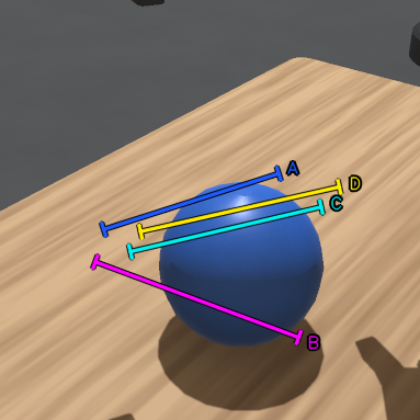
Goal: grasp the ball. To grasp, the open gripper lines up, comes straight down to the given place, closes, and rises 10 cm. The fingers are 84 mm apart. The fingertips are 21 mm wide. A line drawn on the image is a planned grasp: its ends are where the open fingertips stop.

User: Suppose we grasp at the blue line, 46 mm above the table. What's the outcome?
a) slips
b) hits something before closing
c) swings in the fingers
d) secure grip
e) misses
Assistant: a
